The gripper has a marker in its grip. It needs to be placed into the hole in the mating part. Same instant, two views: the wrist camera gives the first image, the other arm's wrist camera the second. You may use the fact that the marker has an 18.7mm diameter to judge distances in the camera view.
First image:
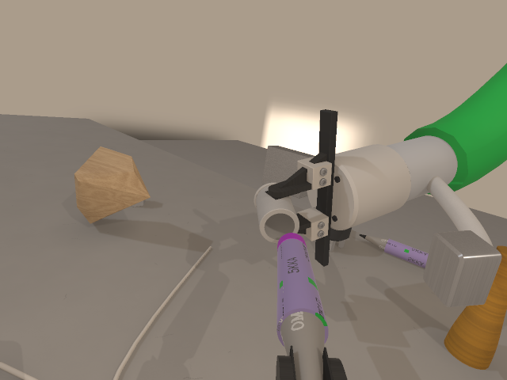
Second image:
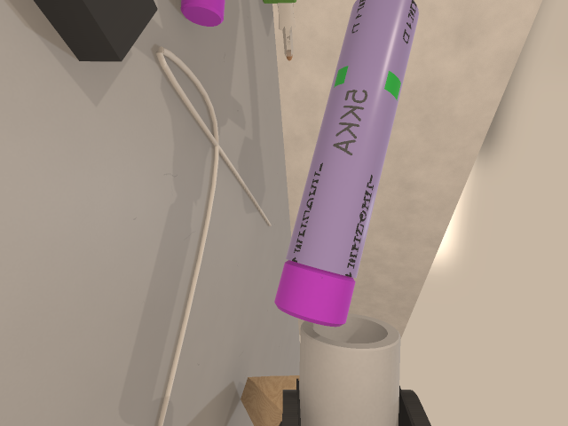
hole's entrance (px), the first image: [279, 226]
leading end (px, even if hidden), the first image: [291, 245]
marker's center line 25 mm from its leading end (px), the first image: [293, 261]
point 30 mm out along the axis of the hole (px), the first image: [286, 254]
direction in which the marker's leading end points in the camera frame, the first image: [0.08, -0.17, 0.98]
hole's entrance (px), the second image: [349, 328]
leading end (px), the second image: [308, 315]
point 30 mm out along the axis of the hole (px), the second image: [351, 220]
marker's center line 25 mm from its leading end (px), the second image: [332, 220]
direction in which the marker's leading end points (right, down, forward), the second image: [-0.26, 0.96, -0.11]
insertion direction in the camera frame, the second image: [-0.02, 1.00, 0.01]
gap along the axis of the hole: 0.57 cm
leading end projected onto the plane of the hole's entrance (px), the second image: [308, 337]
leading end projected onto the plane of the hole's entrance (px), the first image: [290, 241]

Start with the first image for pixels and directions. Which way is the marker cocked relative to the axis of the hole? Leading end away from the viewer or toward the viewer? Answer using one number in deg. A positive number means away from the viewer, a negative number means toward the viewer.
14.9

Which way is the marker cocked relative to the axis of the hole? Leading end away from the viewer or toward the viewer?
away

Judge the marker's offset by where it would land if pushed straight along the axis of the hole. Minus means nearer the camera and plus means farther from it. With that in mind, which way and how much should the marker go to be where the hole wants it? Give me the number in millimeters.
-13.1 mm

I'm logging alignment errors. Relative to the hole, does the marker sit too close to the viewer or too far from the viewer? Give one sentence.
It sits too far from the viewer.

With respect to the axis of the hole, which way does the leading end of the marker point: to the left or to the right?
right
